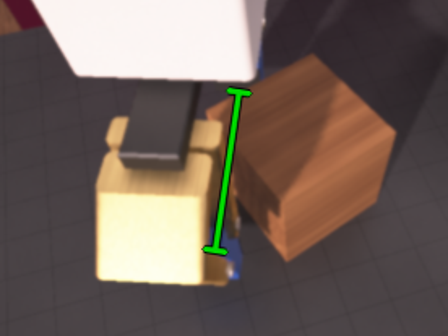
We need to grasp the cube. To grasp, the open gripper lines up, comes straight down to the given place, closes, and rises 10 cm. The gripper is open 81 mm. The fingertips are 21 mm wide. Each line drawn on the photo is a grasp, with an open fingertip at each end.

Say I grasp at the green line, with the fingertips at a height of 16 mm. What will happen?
It slips out of the fingers as they lift.
